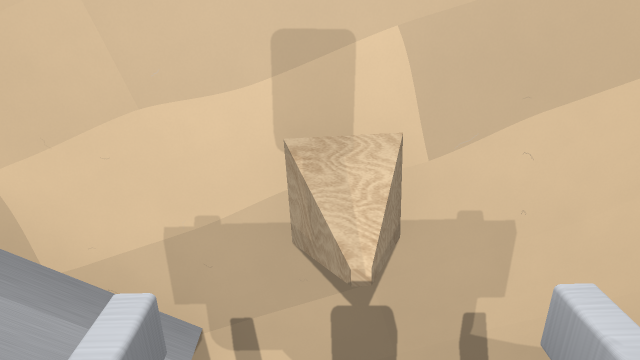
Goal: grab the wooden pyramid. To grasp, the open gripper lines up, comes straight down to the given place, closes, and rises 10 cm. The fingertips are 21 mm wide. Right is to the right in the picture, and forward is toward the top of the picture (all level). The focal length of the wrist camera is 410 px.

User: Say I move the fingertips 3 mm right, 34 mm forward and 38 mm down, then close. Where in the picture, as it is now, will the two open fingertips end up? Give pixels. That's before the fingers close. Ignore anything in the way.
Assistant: (196, 153) and (513, 148)

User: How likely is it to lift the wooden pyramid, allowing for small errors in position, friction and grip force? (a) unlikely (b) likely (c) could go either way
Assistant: a
